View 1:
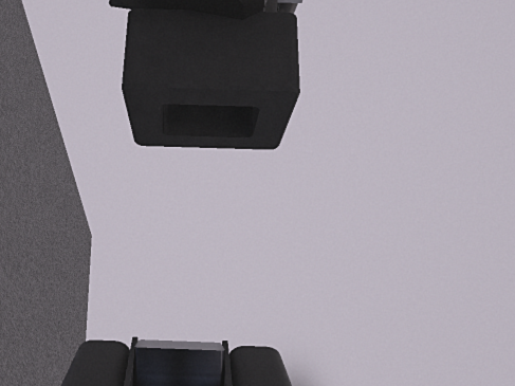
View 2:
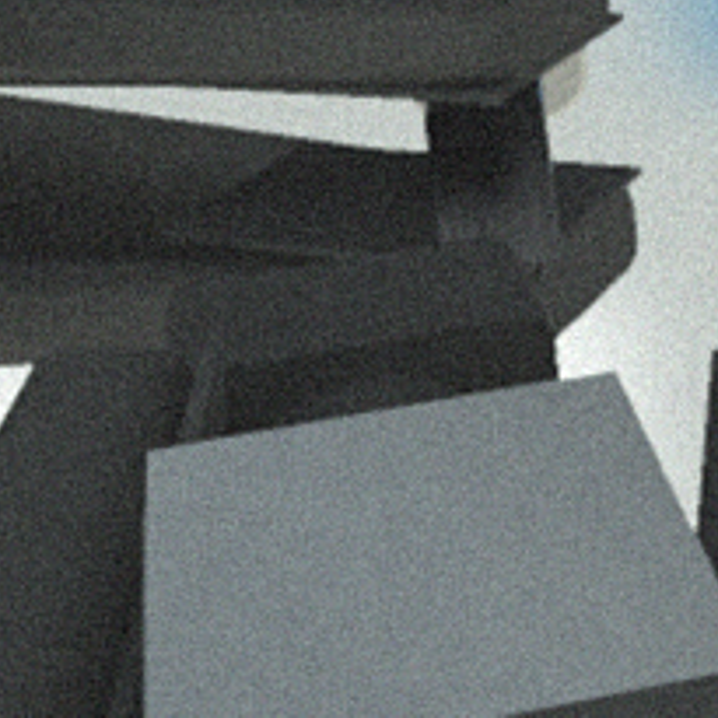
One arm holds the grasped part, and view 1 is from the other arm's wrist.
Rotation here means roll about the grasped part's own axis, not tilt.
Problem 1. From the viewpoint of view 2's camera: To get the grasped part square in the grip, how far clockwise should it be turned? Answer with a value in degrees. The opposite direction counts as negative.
8
